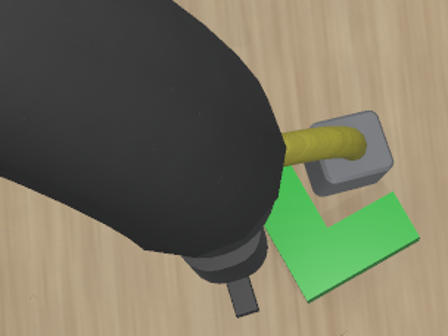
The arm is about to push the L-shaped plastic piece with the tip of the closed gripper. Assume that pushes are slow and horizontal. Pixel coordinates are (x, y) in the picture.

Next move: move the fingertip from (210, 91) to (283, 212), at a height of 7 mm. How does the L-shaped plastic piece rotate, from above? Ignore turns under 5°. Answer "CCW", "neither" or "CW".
CCW

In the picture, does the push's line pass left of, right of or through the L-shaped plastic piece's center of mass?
Left of it
